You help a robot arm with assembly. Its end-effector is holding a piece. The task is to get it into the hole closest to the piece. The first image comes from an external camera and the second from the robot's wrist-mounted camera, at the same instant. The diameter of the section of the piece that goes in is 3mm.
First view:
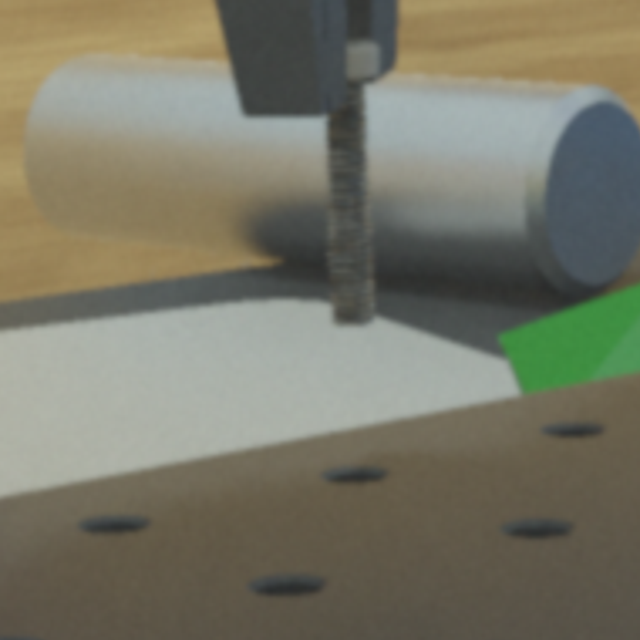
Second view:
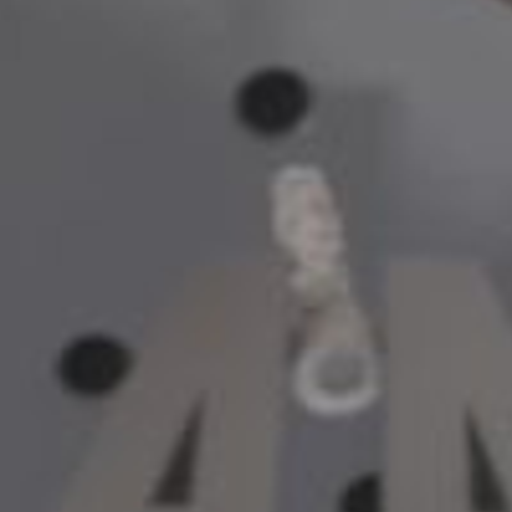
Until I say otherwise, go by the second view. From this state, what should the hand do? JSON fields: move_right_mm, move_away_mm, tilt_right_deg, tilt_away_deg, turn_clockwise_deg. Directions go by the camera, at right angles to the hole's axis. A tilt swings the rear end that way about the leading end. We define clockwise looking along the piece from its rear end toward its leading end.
{"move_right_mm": -0.3, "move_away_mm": -0.1, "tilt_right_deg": 0, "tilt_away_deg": 0, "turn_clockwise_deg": 0}
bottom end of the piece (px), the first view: (353, 323)
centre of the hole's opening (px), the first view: (355, 474)
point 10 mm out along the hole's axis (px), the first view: (350, 325)
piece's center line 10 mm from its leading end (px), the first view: (347, 173)
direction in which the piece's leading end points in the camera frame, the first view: [0.04, 1.00, 0.08]
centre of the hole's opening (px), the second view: (274, 105)
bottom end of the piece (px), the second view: (299, 191)
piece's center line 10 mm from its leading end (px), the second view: (320, 285)
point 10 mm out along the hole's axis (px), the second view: (293, 190)
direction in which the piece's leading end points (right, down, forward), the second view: [-0.11, -0.48, 0.87]
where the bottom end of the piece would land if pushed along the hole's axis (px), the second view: (280, 106)
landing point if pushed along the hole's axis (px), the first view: (358, 473)
